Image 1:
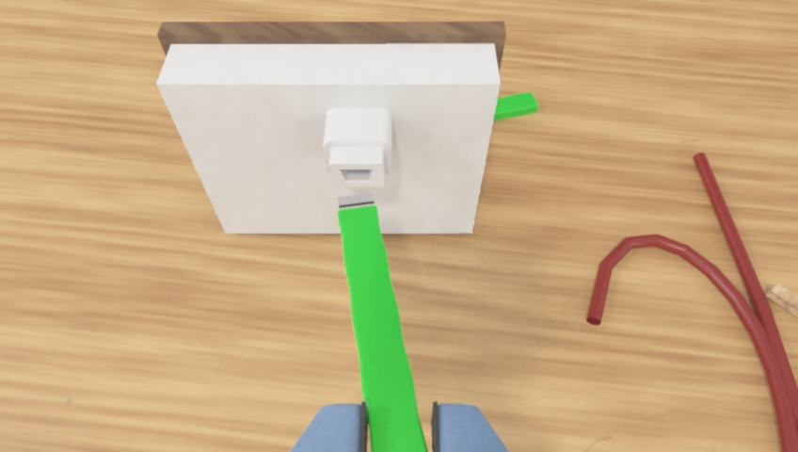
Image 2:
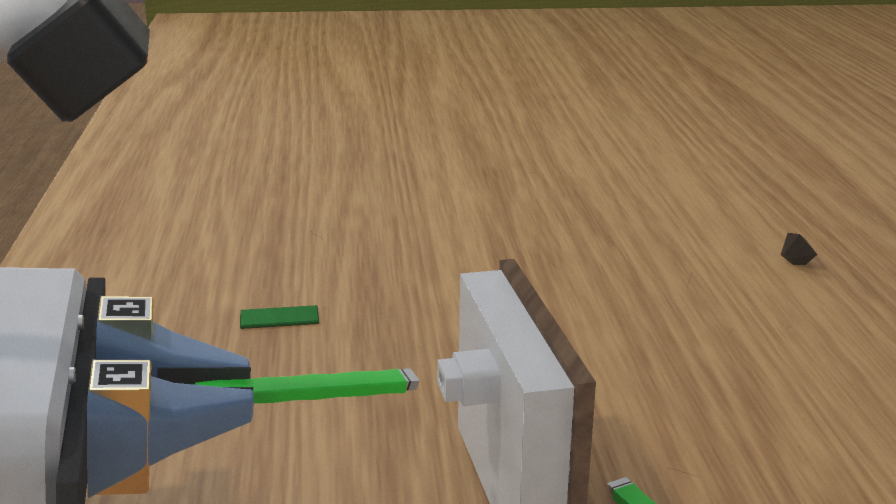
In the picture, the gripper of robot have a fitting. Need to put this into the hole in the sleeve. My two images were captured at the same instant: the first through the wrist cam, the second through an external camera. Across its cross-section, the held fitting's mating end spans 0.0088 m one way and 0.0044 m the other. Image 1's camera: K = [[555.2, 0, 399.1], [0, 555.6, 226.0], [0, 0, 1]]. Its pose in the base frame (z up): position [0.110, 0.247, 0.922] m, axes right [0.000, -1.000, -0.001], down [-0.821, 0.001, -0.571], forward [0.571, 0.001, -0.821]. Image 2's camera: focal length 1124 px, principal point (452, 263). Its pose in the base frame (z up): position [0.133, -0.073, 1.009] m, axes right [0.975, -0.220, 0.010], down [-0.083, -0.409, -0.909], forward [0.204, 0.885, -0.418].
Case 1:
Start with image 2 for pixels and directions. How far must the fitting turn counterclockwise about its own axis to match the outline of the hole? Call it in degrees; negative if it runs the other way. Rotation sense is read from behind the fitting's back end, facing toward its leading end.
0.1
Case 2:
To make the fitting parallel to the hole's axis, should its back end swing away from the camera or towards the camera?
away
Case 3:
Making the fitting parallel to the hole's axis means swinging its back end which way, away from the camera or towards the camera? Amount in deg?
12.9 deg away
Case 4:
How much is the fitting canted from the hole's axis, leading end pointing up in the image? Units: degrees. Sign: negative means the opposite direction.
-2.0
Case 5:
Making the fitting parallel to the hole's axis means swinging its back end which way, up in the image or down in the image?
down
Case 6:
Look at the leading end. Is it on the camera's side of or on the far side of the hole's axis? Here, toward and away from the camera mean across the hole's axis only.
camera's side
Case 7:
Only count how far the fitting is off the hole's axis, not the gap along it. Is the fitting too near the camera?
Yes
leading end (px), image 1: (355, 200)
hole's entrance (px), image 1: (357, 175)
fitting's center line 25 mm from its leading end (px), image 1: (368, 277)
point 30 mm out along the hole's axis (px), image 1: (351, 273)
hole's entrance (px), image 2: (441, 380)
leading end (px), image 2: (414, 380)
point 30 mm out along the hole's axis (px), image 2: (356, 389)
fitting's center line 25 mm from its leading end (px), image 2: (346, 384)
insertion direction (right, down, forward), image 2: [0.98, -0.08, 0.20]
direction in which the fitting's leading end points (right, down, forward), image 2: [0.91, -0.02, 0.41]
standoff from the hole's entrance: 9.5 mm
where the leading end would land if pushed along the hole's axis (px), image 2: (441, 377)
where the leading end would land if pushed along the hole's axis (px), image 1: (356, 172)
